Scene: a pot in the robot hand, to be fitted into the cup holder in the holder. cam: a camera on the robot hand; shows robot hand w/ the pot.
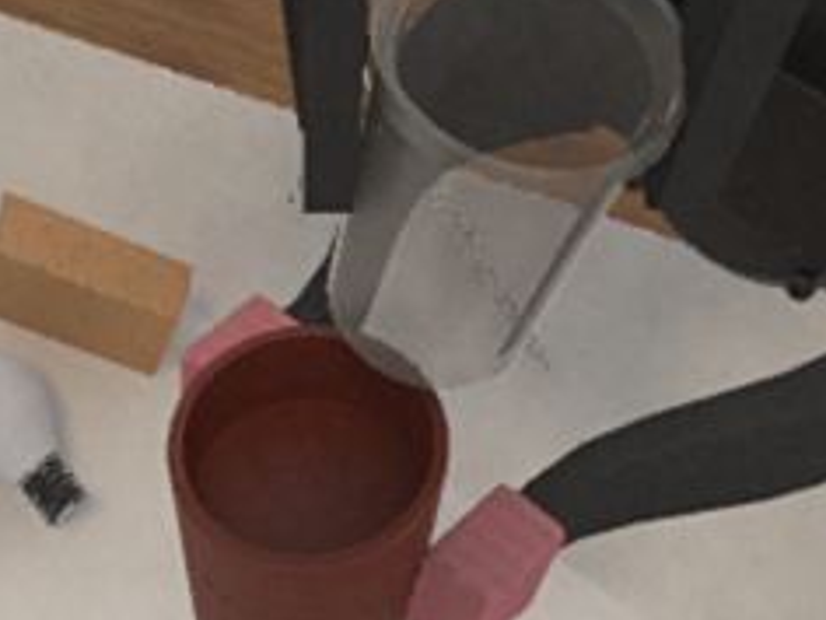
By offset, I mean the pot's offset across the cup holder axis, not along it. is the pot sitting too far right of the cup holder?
yes

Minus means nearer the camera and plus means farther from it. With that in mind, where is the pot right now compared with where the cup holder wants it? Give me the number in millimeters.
+11.9 mm

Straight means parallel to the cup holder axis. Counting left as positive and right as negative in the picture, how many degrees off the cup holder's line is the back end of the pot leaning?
-9.7°
